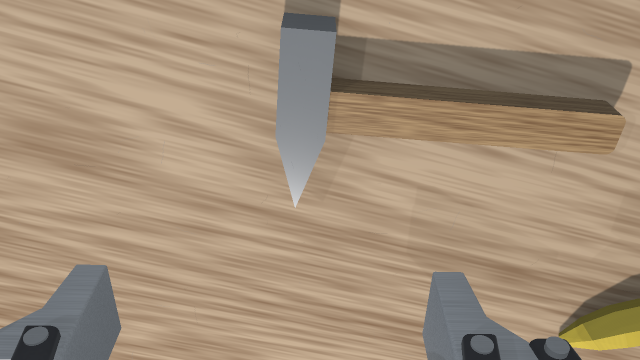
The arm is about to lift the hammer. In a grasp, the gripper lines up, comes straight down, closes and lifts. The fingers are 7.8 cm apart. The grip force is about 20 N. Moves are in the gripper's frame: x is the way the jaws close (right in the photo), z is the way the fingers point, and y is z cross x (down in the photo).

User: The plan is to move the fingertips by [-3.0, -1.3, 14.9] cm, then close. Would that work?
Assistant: No
